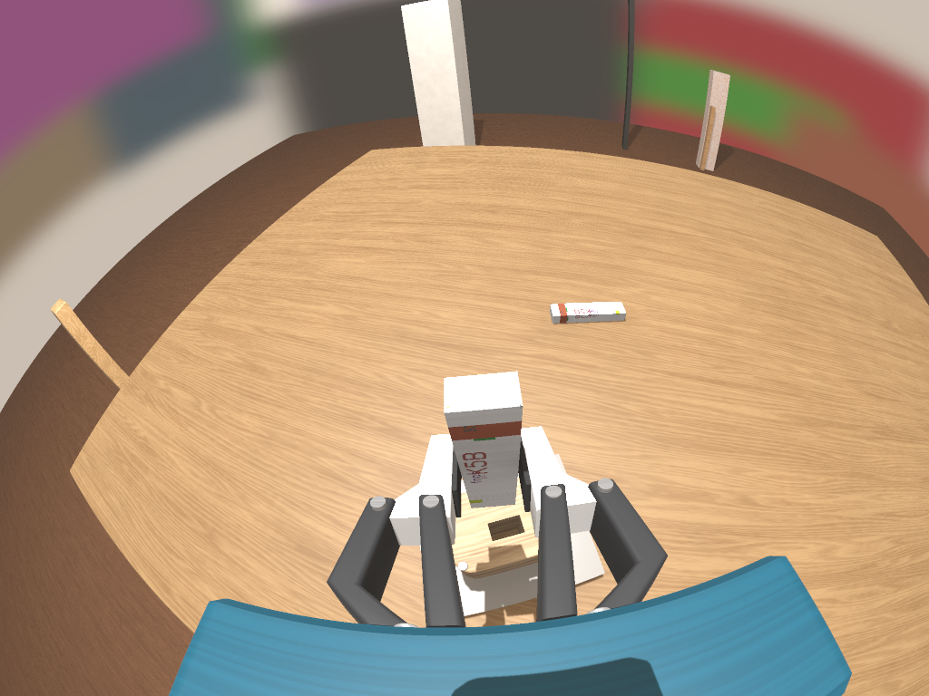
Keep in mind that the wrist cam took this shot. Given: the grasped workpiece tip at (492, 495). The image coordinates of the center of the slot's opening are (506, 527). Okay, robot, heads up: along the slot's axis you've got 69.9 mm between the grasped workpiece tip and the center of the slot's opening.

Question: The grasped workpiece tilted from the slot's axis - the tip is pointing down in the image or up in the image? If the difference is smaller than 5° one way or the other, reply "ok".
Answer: ok
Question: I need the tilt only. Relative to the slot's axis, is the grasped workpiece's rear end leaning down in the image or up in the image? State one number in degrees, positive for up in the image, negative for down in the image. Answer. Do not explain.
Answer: 0
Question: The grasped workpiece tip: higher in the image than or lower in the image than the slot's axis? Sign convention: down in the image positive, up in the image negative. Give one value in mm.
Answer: 0.5
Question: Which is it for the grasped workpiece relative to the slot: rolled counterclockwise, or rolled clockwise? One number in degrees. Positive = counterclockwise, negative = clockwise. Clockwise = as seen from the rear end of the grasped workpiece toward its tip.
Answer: -11
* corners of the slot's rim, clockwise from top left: (487, 523), (519, 514), (525, 532), (492, 541)
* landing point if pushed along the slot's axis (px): (495, 529)
